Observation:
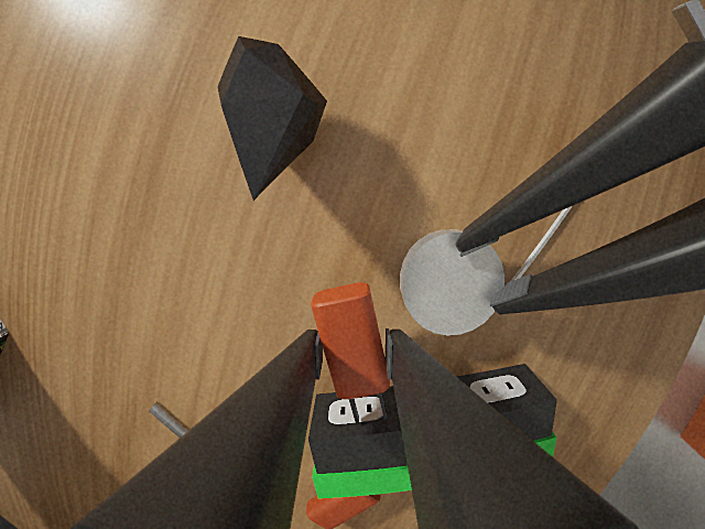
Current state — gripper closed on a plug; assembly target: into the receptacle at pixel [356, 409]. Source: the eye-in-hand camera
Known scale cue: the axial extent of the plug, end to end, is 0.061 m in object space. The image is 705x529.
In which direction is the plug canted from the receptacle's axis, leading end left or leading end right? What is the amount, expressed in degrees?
5° right
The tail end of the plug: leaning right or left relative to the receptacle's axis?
Left
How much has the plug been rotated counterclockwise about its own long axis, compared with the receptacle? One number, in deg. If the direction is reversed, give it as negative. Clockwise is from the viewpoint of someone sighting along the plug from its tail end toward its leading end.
0
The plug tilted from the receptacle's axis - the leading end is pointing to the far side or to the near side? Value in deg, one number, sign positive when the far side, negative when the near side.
2
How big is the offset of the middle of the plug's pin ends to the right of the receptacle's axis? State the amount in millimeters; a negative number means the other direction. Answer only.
6.5
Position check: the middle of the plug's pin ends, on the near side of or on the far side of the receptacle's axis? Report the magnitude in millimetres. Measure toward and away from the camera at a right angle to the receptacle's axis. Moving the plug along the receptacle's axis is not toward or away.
13.0 mm to the near side
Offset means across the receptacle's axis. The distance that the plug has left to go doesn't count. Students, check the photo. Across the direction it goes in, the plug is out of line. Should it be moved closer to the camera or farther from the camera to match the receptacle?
Farther
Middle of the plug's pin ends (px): x=371, y=418
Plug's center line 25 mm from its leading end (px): x=359, y=372
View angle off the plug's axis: 52°
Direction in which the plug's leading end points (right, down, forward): [0.22, 0.95, 0.24]
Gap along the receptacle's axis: 2.7 mm
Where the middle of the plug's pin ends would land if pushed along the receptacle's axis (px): x=372, y=423
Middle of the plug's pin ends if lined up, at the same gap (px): x=355, y=404
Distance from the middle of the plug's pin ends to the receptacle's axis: 14.6 mm
